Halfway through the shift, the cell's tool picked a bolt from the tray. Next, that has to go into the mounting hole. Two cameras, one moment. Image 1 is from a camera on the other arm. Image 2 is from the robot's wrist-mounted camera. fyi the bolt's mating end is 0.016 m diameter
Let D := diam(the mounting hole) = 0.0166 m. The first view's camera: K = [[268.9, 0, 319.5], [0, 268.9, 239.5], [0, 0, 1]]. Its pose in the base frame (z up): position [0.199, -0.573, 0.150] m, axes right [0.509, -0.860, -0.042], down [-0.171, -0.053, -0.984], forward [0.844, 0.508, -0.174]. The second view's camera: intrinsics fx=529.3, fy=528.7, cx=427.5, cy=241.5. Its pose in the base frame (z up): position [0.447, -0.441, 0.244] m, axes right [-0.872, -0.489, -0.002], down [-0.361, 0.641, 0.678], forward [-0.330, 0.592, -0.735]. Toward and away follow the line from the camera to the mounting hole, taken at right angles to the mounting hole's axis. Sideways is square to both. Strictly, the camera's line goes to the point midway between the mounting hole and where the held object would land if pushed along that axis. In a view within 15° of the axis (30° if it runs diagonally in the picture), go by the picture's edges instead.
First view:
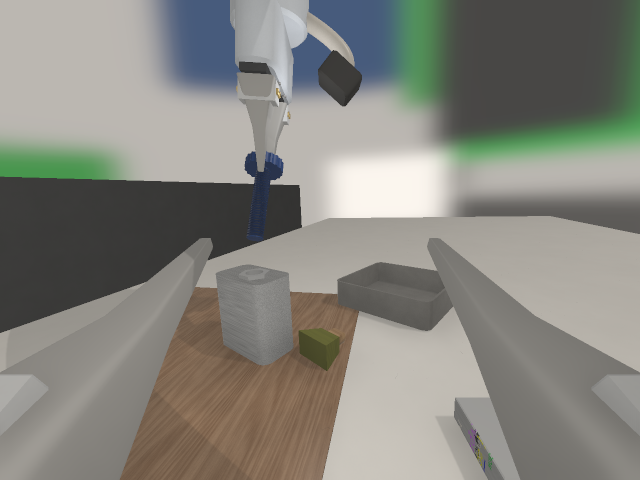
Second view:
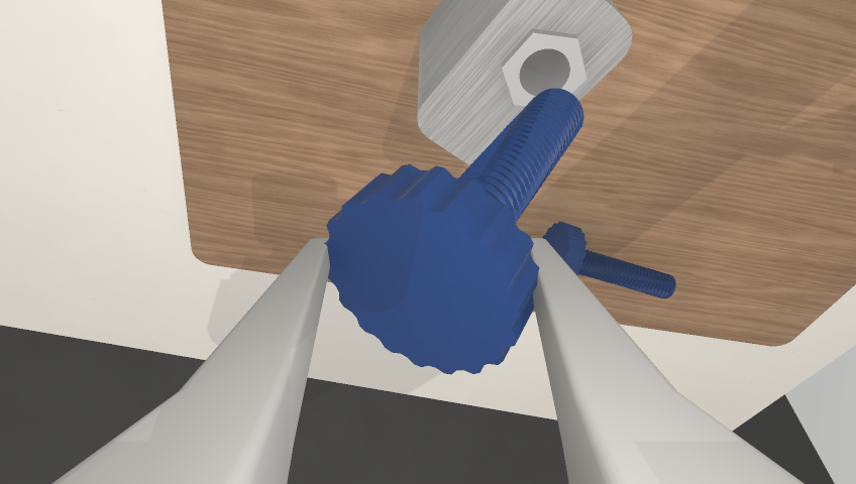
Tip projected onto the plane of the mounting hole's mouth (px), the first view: [257, 271]
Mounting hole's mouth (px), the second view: [544, 73]

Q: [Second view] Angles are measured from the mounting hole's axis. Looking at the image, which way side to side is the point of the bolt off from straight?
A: Right

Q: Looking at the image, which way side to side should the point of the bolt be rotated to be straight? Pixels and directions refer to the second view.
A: Left
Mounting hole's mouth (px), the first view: [254, 272]
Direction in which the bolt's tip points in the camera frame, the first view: [-0.05, 0.95, -0.30]
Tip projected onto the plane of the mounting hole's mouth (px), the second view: [539, 65]

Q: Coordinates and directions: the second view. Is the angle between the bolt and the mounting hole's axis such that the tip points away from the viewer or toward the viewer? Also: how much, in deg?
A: 17° away
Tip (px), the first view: [254, 238]
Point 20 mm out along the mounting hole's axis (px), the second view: [555, 102]
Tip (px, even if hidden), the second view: [556, 114]
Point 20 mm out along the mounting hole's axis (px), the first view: [252, 251]

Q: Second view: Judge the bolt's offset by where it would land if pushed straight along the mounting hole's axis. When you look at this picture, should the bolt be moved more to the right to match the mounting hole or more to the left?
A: right

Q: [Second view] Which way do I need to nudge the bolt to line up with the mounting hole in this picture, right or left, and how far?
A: Right, 1 mm
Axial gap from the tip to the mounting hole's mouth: 32 mm
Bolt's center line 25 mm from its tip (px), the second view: [526, 151]

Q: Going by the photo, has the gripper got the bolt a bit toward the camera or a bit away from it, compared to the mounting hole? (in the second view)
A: A bit toward the camera, 3 mm.
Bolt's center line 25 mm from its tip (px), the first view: [258, 214]
